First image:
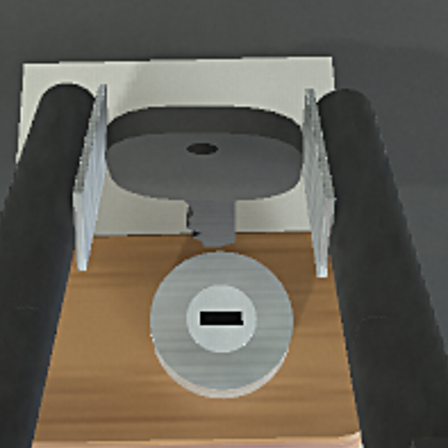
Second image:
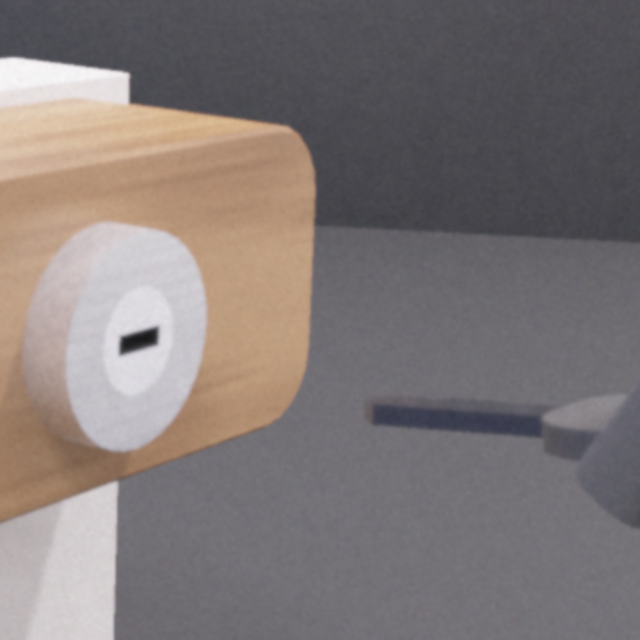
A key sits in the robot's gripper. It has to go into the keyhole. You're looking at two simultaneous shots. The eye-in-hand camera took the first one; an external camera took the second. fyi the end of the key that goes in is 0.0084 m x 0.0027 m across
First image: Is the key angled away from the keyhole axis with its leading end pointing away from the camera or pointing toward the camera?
Away
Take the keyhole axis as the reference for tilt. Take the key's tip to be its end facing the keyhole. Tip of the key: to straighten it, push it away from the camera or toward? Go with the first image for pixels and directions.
Toward
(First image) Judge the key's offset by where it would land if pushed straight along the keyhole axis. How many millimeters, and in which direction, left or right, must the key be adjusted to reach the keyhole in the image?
2.4 mm, right
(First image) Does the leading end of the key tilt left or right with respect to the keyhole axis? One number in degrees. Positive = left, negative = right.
-1.4
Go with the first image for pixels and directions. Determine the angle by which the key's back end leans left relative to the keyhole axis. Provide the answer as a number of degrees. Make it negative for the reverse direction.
1.4
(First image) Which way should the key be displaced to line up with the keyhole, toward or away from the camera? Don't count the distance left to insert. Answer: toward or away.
toward
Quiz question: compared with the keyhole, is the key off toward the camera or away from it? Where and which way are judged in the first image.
Away from it
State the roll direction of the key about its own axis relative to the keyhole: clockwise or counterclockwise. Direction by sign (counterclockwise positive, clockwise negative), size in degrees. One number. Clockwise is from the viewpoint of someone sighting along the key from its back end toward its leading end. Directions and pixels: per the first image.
-2.7
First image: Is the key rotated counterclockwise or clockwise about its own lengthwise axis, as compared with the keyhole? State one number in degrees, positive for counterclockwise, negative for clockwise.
-2.7
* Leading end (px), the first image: x=211, y=239
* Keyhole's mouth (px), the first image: x=221, y=318
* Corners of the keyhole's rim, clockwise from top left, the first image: x=200, y=311, x=242, y=311, x=242, y=324, x=200, y=325
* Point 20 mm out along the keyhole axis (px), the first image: x=223, y=285
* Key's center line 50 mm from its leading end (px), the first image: x=202, y=129
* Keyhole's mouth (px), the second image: x=139, y=340
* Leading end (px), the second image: x=369, y=407
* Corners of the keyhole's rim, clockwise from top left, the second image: x=118, y=335, x=159, y=324, x=159, y=345, x=117, y=357
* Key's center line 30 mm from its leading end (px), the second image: x=585, y=423
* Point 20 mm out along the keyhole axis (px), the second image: x=262, y=366
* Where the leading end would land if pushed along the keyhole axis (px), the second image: x=148, y=361
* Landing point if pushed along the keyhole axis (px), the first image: x=210, y=303
